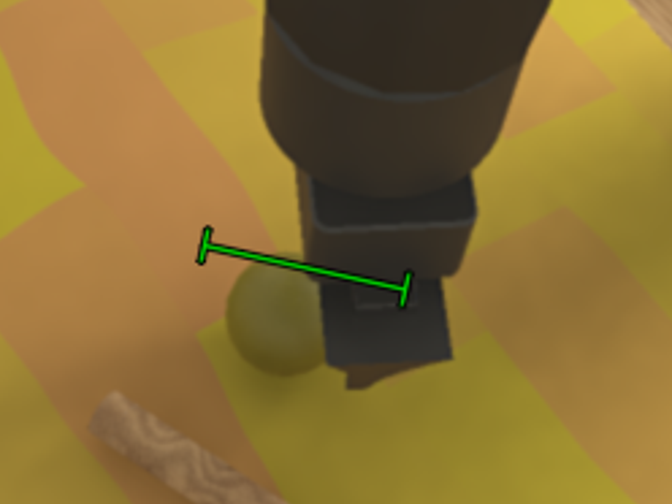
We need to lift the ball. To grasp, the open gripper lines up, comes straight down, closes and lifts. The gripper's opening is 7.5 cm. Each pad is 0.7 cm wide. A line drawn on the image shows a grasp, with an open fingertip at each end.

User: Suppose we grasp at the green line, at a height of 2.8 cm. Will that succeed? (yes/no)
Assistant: no
